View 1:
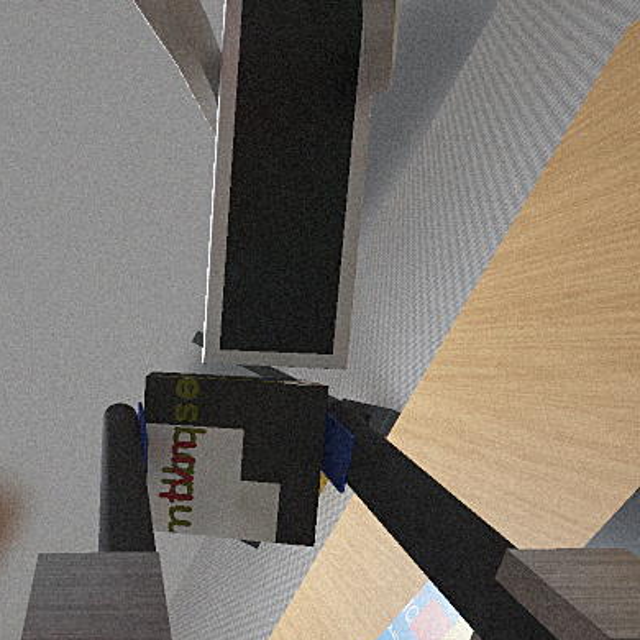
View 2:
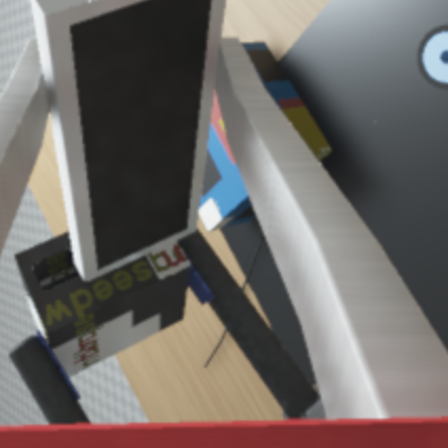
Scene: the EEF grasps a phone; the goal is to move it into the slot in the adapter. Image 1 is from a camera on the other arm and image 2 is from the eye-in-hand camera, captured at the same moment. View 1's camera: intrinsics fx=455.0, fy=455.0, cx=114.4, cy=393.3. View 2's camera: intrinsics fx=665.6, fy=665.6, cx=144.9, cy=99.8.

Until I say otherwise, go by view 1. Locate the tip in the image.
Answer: [271, 365]
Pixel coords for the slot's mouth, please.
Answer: [228, 377]
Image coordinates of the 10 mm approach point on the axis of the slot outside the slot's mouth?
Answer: [230, 351]
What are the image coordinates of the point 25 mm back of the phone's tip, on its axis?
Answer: [276, 296]
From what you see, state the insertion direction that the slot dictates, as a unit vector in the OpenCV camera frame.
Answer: [-0.04, 0.99, 0.10]
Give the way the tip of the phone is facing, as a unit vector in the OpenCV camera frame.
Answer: [-0.04, 0.99, 0.10]
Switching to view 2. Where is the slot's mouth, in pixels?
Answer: [97, 251]
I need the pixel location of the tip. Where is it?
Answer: [137, 244]
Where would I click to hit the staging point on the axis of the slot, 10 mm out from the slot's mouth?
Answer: [96, 238]
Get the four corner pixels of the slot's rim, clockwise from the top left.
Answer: [32, 265], [147, 213], [161, 237], [43, 291]
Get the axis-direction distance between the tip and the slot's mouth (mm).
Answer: 5
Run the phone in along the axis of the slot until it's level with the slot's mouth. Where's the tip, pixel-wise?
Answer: [137, 250]
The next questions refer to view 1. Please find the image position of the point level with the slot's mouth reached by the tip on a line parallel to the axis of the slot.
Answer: [270, 380]
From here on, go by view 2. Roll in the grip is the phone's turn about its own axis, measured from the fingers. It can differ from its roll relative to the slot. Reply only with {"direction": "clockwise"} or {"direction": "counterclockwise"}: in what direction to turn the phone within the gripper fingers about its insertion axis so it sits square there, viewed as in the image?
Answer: {"direction": "clockwise"}
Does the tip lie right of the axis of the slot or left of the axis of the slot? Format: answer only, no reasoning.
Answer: right
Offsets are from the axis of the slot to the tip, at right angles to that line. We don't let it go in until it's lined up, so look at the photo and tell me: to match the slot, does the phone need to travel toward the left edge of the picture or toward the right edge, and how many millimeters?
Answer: Toward the left edge, 16 mm
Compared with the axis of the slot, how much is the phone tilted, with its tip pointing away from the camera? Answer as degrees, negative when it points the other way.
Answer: 0
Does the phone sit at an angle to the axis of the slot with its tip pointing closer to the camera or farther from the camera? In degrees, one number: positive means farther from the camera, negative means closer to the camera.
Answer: 0
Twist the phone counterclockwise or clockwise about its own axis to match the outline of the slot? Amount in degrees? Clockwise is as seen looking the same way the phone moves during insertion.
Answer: 0°
